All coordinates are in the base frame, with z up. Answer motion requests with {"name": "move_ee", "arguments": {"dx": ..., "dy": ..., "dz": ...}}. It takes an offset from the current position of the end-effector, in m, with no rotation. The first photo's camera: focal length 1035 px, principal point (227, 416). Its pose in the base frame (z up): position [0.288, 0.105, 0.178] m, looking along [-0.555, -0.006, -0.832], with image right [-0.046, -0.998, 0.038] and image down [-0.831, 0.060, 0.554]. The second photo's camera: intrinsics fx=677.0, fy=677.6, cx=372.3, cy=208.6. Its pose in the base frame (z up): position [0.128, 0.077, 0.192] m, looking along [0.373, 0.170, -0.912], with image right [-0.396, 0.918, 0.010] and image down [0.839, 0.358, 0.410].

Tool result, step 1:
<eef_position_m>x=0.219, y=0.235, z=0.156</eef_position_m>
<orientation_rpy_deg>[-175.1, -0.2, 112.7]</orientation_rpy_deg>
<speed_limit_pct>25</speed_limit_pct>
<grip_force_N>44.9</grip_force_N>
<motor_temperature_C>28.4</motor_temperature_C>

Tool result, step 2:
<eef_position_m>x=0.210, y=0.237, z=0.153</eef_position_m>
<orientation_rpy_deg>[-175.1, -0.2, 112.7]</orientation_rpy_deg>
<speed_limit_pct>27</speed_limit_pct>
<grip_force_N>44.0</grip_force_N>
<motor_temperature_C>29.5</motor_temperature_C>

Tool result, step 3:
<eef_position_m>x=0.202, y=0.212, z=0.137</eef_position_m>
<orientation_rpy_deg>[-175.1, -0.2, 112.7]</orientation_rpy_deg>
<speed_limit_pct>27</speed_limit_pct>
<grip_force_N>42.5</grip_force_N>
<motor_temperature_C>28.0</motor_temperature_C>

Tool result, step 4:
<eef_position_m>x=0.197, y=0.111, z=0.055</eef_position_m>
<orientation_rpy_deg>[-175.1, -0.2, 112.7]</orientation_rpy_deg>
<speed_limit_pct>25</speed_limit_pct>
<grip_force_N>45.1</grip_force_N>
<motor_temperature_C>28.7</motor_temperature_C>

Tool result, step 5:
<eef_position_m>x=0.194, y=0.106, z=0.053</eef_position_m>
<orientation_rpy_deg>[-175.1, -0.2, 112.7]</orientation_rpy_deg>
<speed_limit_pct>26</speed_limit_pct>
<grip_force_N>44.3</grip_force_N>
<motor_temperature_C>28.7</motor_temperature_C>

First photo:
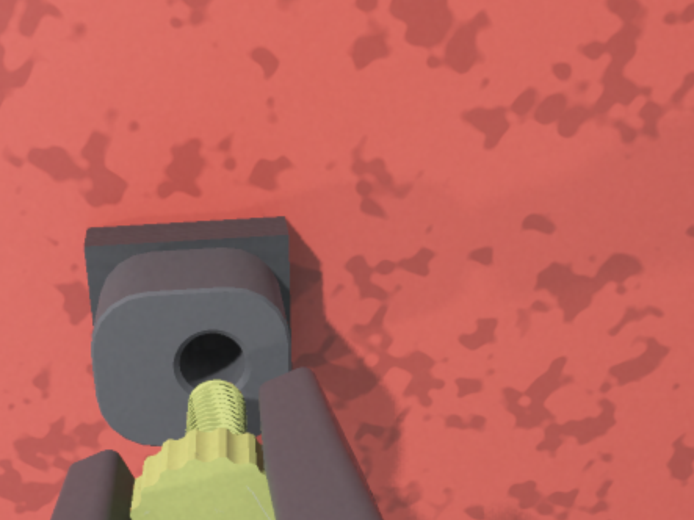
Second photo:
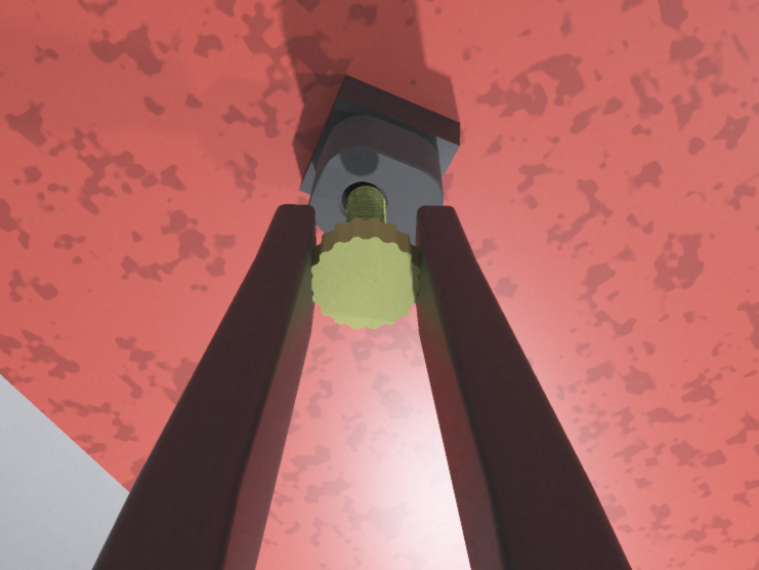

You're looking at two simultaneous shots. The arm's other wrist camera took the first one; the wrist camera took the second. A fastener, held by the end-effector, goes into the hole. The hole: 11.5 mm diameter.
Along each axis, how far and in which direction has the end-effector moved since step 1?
x=-0.025, y=-0.129, z=-0.103
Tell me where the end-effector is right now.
x=0.194, y=0.106, z=0.053
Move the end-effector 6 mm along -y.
{"name": "move_ee", "arguments": {"dx": 0.000, "dy": -0.006, "dz": 0.000}}
